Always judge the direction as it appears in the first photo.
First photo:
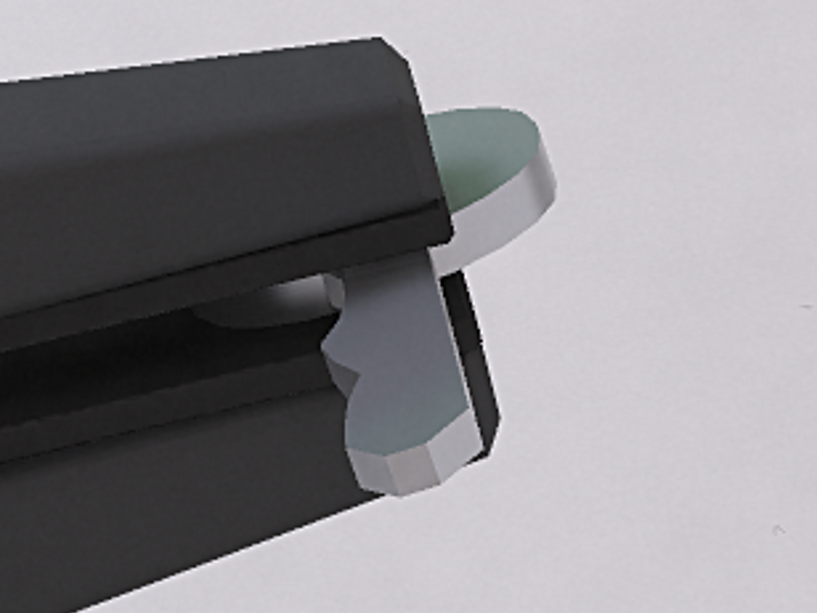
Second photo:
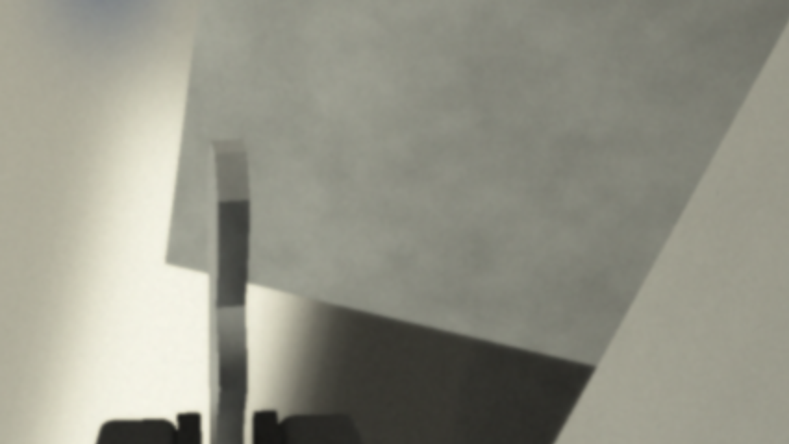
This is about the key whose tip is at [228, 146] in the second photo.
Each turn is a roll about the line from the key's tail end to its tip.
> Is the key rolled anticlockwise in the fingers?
Yes
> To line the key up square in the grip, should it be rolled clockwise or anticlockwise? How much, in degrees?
Clockwise, 5°
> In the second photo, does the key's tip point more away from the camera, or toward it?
Toward
